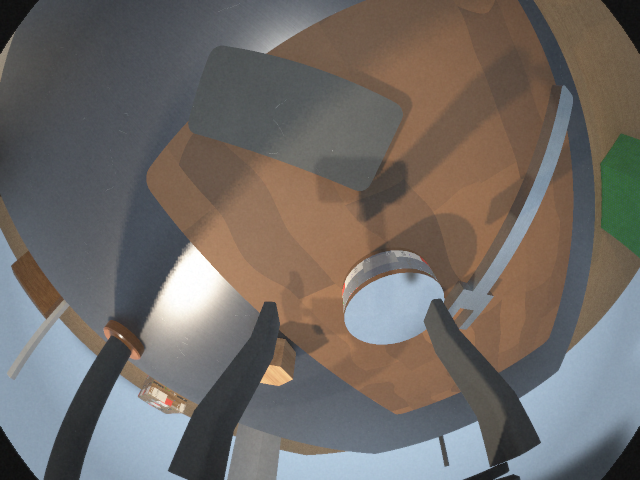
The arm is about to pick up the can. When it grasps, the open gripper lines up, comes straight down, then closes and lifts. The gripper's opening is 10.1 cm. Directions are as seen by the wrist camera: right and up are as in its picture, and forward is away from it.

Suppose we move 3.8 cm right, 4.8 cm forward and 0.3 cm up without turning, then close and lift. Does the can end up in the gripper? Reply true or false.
true
